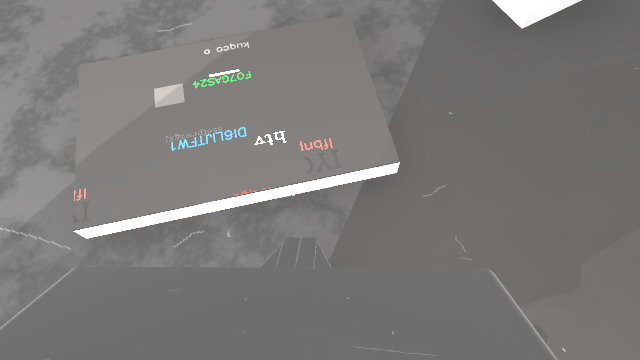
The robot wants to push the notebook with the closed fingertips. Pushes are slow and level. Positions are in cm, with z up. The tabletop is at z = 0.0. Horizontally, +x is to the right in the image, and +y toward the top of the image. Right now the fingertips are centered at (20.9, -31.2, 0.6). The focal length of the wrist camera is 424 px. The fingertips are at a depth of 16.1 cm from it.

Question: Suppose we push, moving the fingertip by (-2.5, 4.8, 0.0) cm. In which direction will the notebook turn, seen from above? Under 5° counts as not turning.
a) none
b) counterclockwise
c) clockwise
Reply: a

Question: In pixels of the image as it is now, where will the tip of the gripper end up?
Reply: (245, 142)

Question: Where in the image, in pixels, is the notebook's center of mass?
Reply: (230, 116)

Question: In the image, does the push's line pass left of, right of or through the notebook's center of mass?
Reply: Through it
